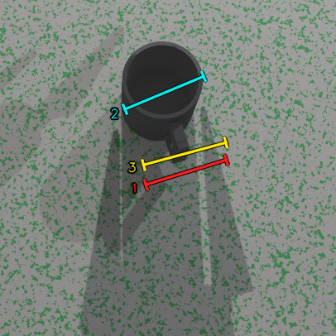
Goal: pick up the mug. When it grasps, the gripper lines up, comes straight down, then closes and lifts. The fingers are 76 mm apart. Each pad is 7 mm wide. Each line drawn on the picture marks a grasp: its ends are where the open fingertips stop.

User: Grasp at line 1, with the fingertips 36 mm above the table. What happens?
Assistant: The fingers miss it, and close on air.
